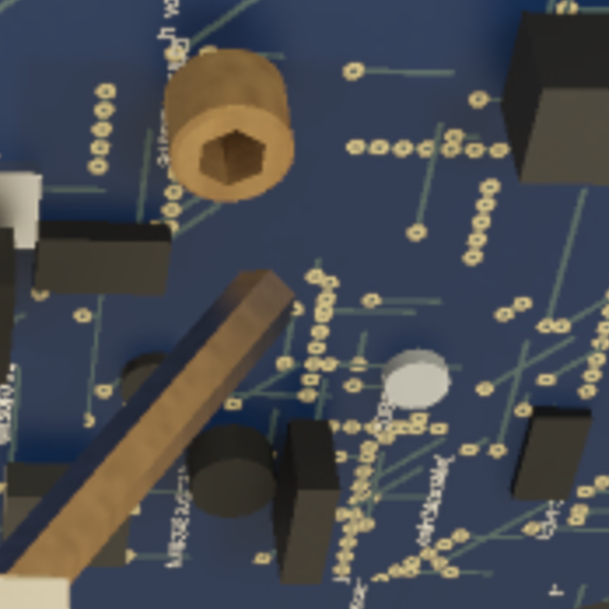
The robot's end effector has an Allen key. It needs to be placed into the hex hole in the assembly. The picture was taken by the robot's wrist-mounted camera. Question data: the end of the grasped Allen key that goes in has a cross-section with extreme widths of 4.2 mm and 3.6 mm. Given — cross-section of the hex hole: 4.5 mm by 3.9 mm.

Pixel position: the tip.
(268, 293)
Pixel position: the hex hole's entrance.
(232, 158)
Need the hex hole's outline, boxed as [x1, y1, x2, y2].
[198, 131, 265, 184]
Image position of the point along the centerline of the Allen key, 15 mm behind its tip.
(140, 442)
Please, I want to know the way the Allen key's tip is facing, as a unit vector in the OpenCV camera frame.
[0.57, -0.59, 0.57]
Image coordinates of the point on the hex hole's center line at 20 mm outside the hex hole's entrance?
(261, 385)
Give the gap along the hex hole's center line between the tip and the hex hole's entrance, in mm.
10.7
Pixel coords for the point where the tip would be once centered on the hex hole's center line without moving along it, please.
(246, 274)
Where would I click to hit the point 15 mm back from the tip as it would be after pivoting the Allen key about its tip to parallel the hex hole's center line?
(293, 477)
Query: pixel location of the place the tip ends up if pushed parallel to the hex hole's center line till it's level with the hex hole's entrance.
(252, 177)
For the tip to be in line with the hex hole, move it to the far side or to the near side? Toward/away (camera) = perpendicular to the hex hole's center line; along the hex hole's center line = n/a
near side
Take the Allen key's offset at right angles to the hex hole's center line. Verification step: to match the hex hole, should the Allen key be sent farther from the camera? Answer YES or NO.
NO
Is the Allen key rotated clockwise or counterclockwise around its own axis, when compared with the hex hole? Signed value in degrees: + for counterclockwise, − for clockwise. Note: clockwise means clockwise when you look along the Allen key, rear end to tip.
1
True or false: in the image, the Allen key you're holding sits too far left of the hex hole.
False
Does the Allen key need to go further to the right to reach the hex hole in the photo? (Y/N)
N
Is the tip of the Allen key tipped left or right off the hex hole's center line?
right
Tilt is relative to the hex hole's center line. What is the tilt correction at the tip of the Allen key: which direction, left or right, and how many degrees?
Left, 33°
